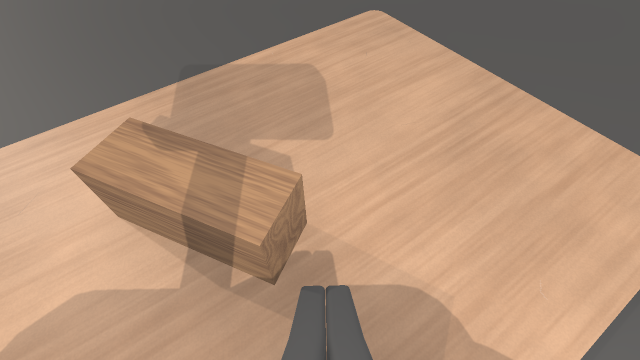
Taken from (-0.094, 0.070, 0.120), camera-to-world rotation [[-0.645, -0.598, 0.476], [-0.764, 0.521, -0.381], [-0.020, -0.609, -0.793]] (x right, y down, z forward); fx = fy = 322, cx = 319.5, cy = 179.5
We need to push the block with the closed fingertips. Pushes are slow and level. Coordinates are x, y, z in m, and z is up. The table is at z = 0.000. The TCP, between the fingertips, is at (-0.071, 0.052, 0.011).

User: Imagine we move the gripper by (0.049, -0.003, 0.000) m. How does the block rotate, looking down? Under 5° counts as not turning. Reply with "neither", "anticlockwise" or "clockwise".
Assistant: anticlockwise
